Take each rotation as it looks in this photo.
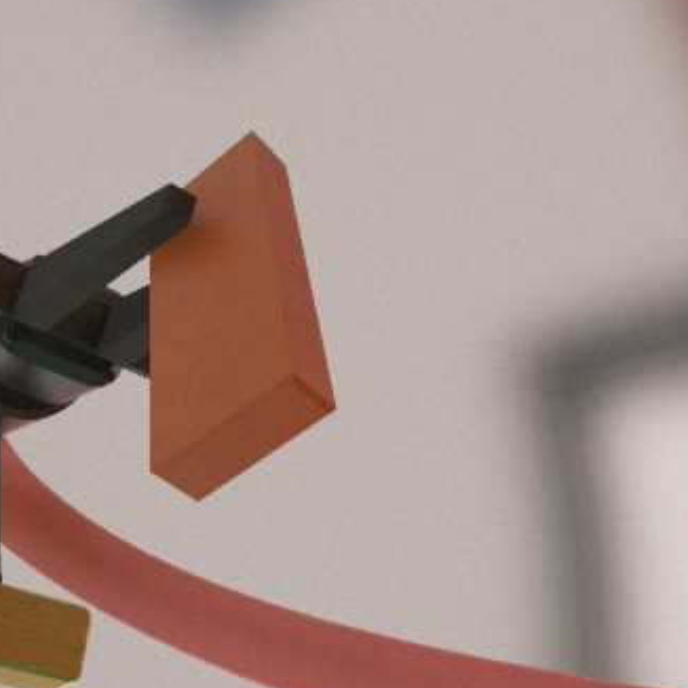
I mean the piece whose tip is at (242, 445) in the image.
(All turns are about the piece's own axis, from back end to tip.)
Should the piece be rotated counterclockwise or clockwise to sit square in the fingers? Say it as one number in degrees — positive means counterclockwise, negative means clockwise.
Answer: 14
